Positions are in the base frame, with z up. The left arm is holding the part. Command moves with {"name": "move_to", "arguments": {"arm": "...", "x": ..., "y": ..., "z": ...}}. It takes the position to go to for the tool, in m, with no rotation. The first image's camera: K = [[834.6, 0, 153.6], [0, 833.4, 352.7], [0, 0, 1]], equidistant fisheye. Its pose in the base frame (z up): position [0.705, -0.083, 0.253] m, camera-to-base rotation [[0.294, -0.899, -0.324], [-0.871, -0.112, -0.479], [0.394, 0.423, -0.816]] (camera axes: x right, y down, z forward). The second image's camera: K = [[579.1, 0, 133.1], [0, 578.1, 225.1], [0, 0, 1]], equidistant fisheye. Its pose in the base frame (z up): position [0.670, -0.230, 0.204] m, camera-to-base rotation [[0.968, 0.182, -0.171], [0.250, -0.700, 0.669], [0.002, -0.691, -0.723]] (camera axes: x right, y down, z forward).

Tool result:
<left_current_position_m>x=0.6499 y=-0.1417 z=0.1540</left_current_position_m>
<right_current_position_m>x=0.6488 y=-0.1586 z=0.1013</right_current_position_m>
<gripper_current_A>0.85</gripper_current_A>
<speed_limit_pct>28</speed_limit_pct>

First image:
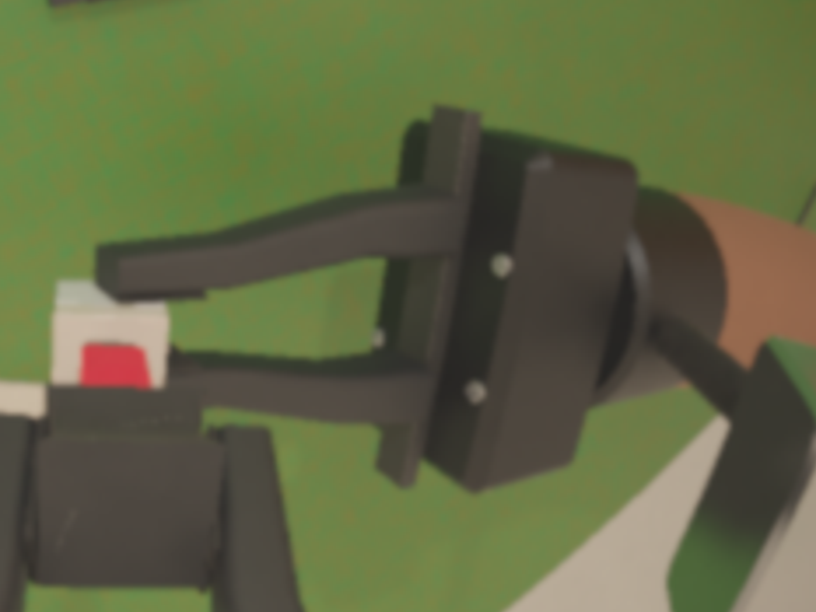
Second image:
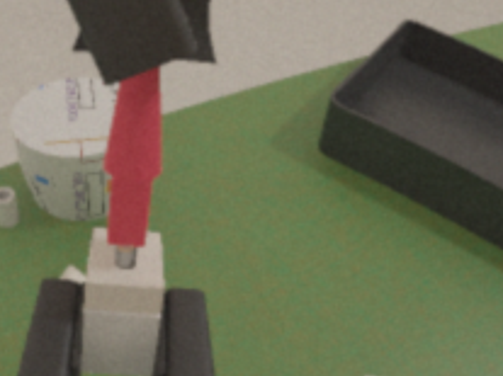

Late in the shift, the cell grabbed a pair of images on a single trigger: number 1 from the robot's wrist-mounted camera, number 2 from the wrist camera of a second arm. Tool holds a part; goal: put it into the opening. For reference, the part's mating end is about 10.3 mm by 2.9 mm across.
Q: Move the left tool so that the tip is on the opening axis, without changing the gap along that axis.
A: {"name": "move_to", "arguments": {"arm": "left", "x": 0.6502, "y": -0.1413, "z": 0.1539}}

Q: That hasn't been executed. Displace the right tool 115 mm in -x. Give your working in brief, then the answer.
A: Now at x=0.6488 y=-0.1586 z=0.1013
Move by x=-0.1150 y=0.0000 z=0.0000
x: 0.6488 - 0.1150 = 0.5338
y: -0.1586 + 0.0000 = -0.1586
z: 0.1013 + 0.0000 = 0.1013
So: {"name": "move_to", "arguments": {"arm": "right", "x": 0.5338, "y": -0.1586, "z": 0.1013}}
